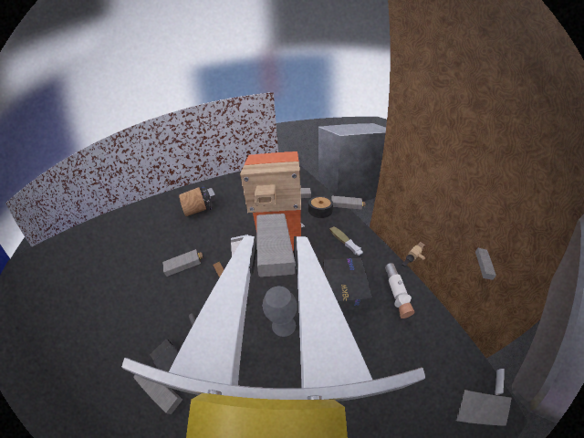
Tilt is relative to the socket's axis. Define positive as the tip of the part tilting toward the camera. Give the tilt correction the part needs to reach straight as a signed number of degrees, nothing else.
5
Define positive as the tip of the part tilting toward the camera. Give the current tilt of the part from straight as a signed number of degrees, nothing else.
-5
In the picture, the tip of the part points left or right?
left
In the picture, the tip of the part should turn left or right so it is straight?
right
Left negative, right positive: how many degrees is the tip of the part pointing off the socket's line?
-6°
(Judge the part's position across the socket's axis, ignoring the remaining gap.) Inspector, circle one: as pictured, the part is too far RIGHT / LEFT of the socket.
Right
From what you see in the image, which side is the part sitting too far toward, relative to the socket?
The right
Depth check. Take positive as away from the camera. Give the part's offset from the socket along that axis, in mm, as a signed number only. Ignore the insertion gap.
+2.0
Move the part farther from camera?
No
